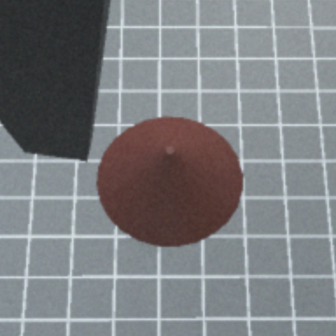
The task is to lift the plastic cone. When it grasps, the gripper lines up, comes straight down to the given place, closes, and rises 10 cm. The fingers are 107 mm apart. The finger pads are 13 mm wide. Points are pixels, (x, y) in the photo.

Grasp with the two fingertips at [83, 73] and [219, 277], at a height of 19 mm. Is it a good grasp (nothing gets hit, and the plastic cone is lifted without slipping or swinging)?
No.
